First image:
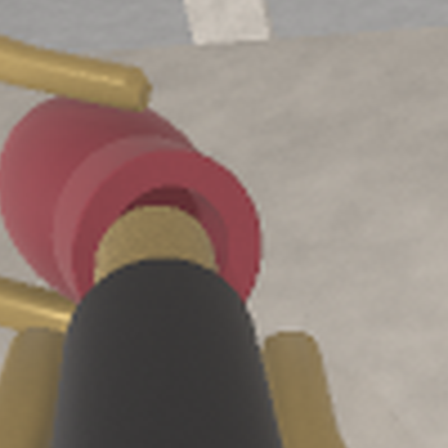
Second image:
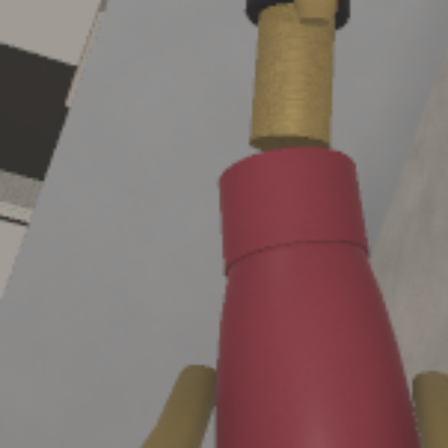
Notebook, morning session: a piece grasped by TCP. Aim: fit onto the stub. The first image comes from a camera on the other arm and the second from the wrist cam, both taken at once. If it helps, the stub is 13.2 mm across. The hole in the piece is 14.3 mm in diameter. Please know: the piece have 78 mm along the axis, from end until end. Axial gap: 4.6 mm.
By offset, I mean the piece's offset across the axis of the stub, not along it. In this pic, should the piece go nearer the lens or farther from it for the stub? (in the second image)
Nearer

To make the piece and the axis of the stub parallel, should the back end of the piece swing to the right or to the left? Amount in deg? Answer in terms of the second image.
Left, 9°

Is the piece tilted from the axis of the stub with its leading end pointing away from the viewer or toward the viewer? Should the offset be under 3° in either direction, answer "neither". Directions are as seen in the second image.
Away

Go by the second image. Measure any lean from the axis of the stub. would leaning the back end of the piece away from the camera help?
yes
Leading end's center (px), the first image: (169, 250)
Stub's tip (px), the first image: (155, 264)
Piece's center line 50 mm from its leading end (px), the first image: (93, 187)
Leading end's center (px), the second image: (287, 175)
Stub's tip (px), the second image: (290, 145)
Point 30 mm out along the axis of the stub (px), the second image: (278, 341)
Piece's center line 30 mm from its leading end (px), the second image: (309, 368)
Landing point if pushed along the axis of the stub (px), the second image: (289, 147)
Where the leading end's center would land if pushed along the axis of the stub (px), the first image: (170, 264)

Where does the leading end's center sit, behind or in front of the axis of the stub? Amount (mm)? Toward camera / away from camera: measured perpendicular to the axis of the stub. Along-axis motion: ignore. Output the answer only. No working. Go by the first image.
Behind, 0.2 mm

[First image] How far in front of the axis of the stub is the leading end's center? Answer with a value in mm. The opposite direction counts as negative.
-0.2
